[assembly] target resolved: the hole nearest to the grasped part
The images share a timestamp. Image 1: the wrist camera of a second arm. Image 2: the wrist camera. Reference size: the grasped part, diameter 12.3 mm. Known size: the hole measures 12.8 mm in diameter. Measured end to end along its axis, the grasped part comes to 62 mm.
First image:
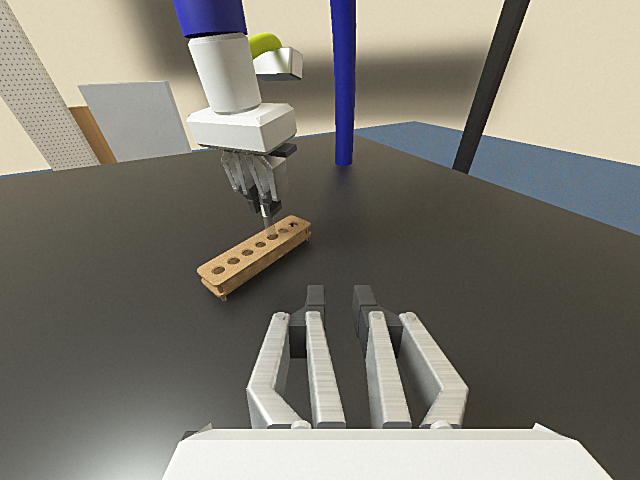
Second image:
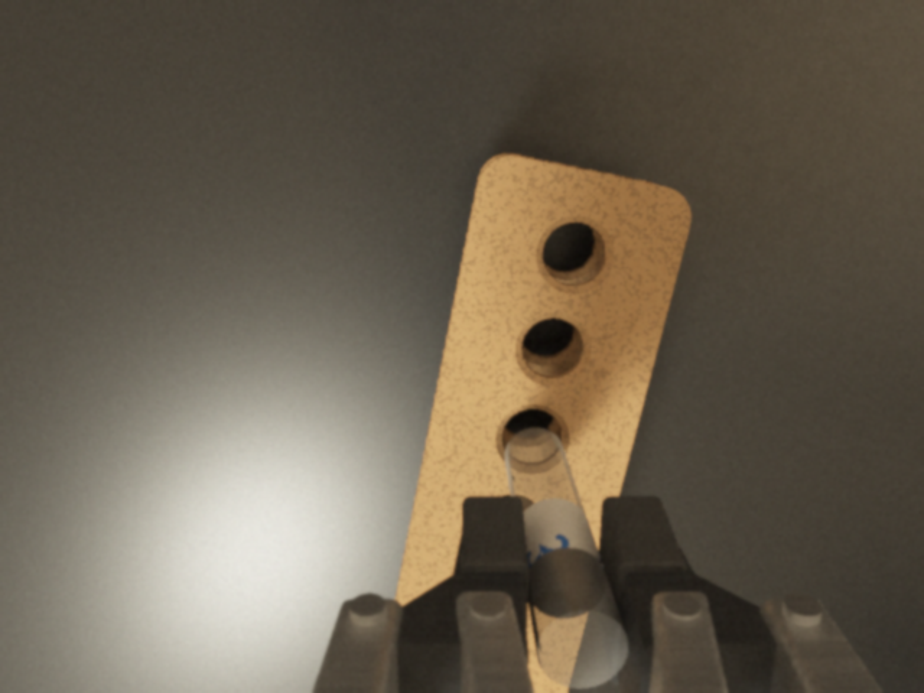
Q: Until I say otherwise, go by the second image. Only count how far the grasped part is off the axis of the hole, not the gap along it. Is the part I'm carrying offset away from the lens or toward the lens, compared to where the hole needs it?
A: It's offset away from the lens.

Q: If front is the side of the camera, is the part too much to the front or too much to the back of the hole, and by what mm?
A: Too much to the back, 1.6 mm.

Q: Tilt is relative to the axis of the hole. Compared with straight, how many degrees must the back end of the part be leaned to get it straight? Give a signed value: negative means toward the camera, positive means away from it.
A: -3°

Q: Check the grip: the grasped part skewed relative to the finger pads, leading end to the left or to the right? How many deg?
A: 2 degrees left

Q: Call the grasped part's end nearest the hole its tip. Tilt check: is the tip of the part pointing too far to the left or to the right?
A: left

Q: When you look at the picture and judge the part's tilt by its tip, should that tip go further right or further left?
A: The tip should go further right.

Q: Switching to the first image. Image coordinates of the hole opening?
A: (272, 236)

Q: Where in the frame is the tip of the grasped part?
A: (271, 234)

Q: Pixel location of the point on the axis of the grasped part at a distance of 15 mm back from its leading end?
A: (269, 225)

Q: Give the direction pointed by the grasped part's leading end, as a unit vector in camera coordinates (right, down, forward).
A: [0.03, 0.77, 0.64]

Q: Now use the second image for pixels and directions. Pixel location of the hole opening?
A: (532, 439)

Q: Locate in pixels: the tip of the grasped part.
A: (534, 453)

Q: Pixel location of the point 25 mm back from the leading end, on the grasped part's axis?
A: (548, 513)

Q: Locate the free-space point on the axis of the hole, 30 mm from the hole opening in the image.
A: (544, 501)

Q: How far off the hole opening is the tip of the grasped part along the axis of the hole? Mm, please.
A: 3.8 mm

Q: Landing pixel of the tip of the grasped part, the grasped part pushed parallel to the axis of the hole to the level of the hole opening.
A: (532, 447)

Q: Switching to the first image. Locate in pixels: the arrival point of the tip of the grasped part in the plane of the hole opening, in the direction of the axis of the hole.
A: (271, 237)
